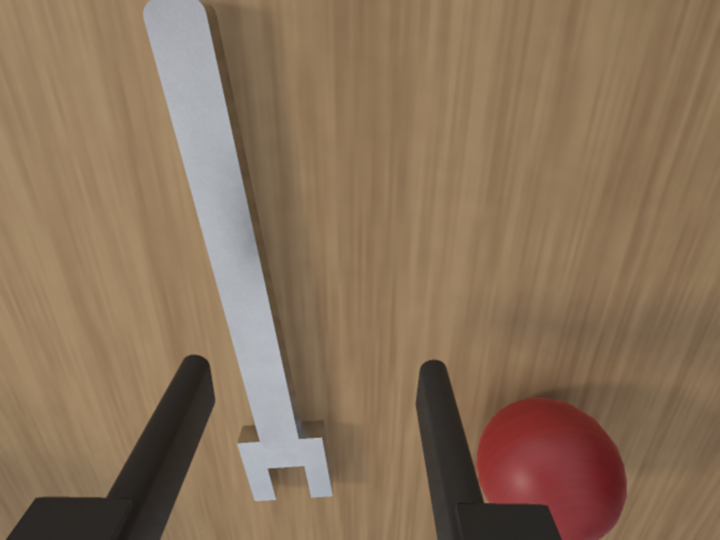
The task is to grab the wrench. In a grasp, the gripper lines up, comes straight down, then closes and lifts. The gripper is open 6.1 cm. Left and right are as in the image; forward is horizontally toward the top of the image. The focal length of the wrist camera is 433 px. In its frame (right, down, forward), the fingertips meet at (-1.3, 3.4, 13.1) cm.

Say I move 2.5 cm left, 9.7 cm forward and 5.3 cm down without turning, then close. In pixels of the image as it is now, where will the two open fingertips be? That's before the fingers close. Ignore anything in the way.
(135, 17) and (333, 24)

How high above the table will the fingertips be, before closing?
0.5 cm

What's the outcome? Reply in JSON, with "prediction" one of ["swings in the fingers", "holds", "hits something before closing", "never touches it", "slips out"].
{"prediction": "swings in the fingers"}
